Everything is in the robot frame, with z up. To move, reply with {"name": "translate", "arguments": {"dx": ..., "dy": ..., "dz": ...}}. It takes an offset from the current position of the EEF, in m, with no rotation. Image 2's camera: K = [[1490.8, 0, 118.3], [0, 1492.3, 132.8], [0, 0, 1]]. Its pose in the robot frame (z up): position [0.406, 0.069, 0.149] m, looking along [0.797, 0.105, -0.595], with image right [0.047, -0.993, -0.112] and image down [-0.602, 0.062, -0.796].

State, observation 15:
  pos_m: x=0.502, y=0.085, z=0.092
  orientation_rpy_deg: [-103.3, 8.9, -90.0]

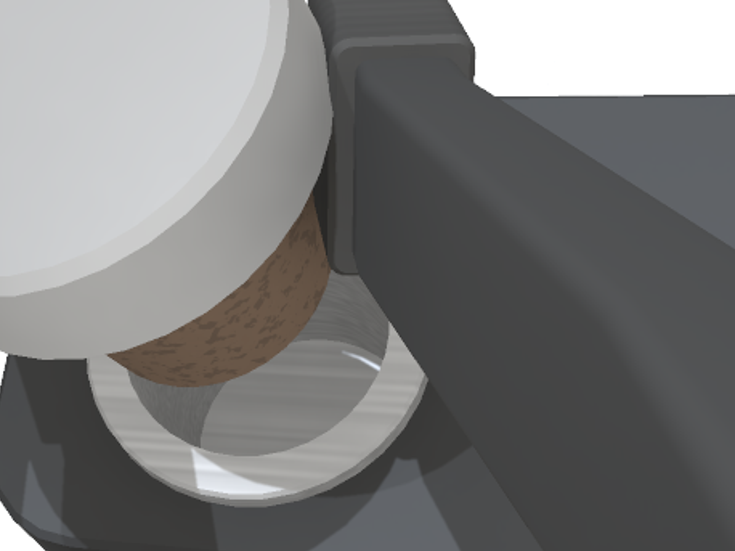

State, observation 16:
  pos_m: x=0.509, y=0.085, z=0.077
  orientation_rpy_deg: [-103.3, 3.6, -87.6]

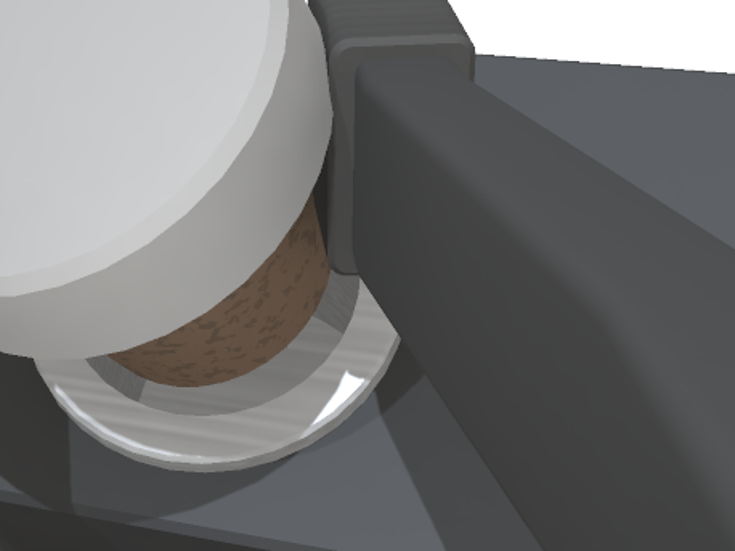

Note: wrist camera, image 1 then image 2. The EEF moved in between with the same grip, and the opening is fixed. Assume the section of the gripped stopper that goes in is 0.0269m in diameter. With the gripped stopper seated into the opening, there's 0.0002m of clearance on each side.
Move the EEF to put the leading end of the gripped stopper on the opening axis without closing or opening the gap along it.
{"name": "translate", "arguments": {"dx": 0.000, "dy": 0.000, "dz": 0.000}}
